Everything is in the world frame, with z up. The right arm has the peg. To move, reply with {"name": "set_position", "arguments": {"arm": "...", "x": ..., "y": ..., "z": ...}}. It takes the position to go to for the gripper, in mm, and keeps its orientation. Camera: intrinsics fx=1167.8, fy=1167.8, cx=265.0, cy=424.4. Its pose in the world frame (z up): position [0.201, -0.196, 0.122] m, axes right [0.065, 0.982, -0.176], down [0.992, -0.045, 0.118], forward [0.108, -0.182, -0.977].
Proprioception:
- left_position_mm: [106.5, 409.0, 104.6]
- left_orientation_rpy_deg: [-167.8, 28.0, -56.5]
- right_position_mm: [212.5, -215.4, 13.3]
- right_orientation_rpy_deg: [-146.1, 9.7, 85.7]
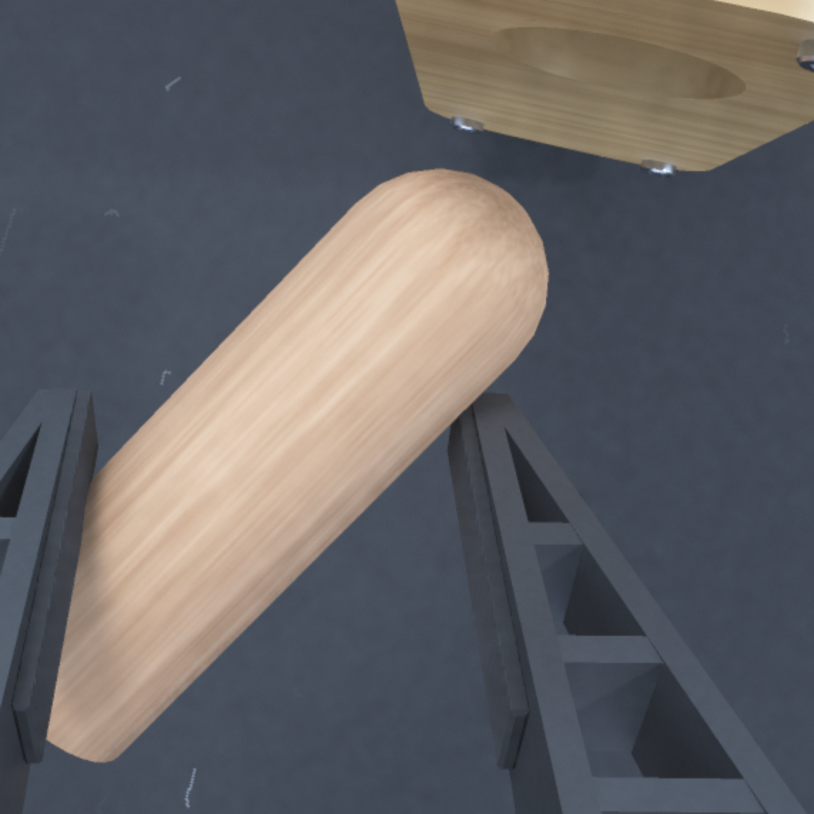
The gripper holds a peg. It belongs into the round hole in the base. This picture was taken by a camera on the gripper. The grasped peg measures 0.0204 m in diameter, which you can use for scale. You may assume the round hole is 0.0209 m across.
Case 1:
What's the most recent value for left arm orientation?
[-167.8, 28.0, -56.5]
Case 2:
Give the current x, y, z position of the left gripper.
[106.5, 409.0, 104.6]
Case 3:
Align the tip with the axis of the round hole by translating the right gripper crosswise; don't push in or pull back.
{"name": "set_position", "arguments": {"arm": "right", "x": 214.0, "y": -210.7, "z": 20.7}}
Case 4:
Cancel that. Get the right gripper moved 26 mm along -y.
{"name": "set_position", "arguments": {"arm": "right", "x": 212.5, "y": -241.4, "z": 13.3}}
